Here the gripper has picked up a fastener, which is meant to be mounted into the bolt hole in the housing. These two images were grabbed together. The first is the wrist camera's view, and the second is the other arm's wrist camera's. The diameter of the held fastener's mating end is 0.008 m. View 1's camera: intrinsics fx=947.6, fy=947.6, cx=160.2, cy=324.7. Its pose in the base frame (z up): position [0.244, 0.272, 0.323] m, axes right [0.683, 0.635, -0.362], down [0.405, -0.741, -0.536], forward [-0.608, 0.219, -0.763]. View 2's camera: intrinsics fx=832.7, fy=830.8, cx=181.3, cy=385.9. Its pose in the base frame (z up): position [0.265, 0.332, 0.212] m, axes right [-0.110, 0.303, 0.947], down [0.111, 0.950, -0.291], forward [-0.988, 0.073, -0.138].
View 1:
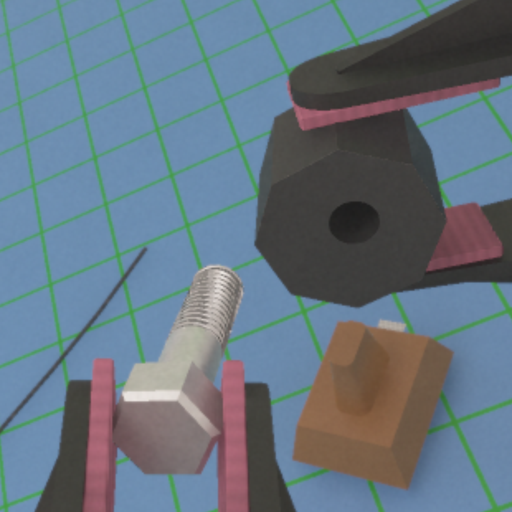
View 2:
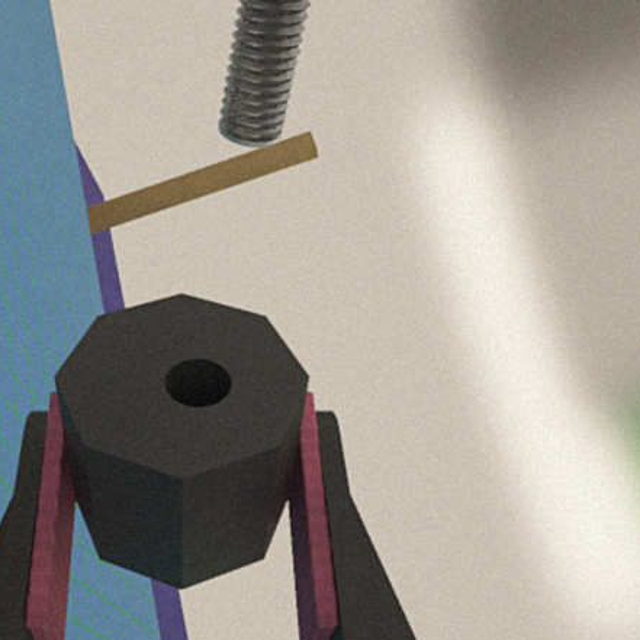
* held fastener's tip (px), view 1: x=218, y=286
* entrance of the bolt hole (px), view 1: x=354, y=222
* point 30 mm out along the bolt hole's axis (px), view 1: x=363, y=336
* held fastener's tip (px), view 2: x=249, y=134
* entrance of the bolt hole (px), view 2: x=198, y=382
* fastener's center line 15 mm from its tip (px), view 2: x=273, y=4
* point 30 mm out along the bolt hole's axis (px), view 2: x=202, y=170
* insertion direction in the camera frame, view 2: [0.00, 0.68, 0.73]
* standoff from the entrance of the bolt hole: 2.2 cm
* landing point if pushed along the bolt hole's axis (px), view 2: x=239, y=278
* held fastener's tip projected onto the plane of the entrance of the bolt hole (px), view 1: x=227, y=208
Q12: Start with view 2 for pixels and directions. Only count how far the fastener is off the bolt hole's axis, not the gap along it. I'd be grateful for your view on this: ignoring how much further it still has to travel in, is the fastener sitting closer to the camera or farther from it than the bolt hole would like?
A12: farther
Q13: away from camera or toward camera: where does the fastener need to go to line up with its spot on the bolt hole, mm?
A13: toward camera, 21 mm
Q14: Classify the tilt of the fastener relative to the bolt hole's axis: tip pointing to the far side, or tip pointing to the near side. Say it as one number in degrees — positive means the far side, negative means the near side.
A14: -6
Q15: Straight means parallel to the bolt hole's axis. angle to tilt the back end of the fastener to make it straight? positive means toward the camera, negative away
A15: +6°
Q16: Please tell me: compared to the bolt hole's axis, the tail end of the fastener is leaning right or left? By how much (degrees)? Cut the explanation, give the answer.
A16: right, 7°
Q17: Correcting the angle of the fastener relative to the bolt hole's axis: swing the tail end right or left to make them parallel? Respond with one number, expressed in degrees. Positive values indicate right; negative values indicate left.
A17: -7
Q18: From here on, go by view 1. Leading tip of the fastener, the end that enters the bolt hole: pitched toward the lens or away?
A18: Away
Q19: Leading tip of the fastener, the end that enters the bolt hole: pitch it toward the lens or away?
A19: Toward the lens
